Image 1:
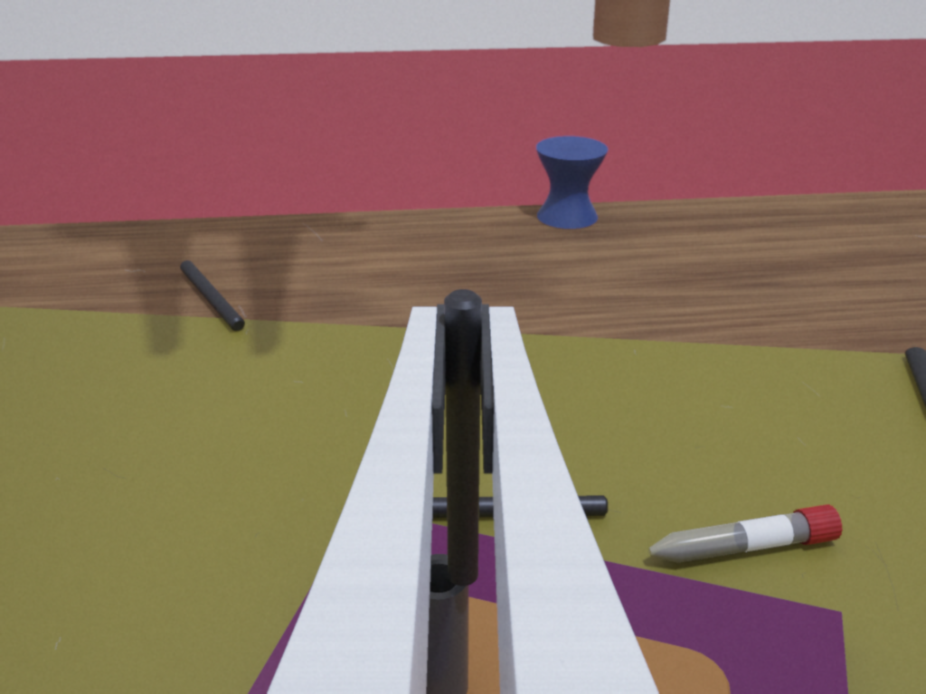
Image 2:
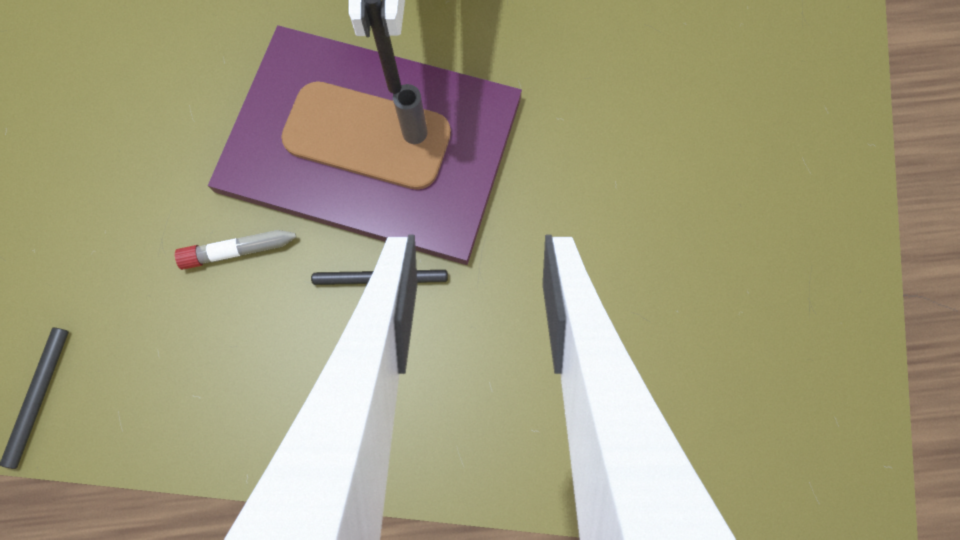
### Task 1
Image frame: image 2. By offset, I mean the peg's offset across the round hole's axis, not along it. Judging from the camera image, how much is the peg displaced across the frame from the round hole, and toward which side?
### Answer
4 mm toward the left
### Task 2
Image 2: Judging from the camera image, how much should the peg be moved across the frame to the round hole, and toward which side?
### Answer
4 mm toward the right
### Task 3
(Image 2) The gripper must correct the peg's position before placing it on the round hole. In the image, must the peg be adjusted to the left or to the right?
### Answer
To the right
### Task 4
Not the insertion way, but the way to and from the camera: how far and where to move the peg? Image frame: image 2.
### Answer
4 mm closer to the camera
